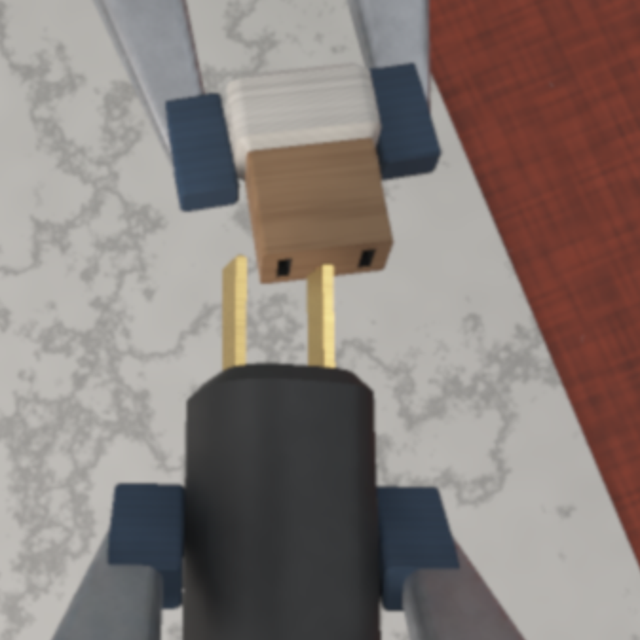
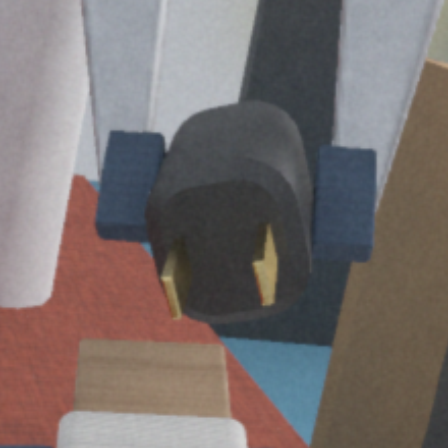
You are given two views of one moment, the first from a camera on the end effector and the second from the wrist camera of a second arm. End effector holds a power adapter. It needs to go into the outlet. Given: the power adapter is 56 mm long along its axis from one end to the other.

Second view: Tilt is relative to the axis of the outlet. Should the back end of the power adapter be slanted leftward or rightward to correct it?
It should be slanted leftward.
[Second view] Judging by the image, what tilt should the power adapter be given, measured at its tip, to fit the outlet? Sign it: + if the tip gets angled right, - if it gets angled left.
7.0°
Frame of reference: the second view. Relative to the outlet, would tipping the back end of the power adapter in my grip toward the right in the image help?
No
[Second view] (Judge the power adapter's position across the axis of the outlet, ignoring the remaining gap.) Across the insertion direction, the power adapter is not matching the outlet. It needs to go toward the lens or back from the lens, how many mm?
Back from the lens, 10.8 mm.
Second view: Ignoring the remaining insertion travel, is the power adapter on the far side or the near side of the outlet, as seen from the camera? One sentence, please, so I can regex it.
It is on the near side.
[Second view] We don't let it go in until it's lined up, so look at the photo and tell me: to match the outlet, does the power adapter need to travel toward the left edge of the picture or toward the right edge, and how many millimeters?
Toward the left edge, 9.6 mm
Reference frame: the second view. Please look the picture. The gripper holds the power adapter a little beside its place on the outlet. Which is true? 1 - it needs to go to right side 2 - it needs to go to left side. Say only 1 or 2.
2
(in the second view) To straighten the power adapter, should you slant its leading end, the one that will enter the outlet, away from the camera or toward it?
away
